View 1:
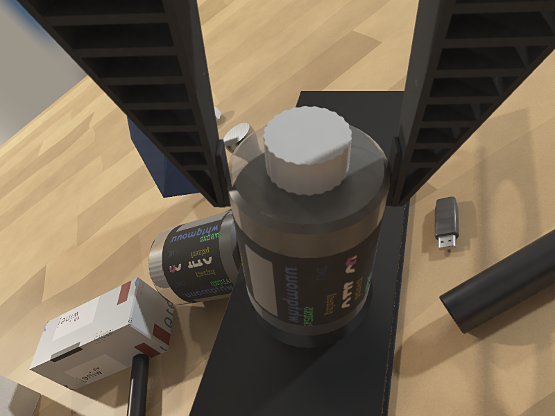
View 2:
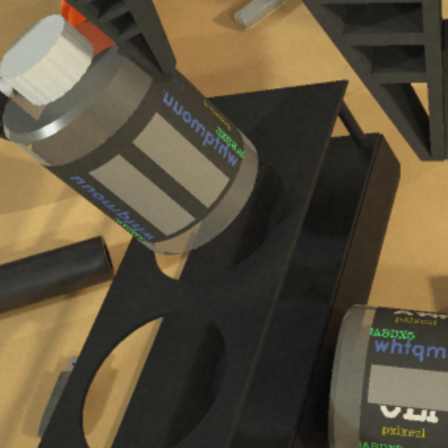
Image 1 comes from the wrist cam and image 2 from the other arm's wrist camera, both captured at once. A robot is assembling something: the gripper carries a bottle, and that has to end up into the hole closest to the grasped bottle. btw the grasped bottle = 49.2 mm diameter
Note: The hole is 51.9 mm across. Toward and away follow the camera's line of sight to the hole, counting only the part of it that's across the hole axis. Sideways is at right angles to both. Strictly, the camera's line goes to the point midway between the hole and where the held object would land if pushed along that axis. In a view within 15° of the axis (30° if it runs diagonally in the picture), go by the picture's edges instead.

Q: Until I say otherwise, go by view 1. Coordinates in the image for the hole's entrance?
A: (310, 289)

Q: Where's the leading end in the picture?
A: (307, 280)

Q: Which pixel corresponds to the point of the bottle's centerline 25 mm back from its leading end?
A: (307, 244)

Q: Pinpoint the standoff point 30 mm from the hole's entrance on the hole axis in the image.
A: (299, 249)

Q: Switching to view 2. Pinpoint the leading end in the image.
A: (202, 196)

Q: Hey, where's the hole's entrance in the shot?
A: (217, 217)

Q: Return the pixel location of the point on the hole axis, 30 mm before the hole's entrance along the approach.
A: (170, 164)

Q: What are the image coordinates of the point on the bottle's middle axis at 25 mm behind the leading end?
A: (153, 153)

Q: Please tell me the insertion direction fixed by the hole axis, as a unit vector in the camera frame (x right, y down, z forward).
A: [0.37, 0.62, 0.69]

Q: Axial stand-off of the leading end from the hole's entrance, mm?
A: 10 mm

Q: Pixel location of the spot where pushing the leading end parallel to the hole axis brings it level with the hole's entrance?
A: (217, 213)

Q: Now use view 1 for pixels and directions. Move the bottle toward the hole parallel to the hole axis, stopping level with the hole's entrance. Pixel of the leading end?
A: (310, 292)

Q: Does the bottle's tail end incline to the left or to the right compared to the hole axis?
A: right

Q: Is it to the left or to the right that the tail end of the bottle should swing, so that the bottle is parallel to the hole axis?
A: left

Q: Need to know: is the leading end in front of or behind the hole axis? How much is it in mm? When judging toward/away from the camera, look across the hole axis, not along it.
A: in front, 2 mm

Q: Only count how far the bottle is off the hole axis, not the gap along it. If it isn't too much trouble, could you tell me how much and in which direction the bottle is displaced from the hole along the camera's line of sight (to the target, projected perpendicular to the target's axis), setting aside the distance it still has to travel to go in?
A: 2 mm toward the camera

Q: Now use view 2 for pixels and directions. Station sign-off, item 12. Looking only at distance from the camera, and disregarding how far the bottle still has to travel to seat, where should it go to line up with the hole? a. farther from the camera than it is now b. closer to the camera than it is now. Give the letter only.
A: b

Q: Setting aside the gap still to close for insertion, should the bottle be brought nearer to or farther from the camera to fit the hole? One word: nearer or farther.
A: nearer
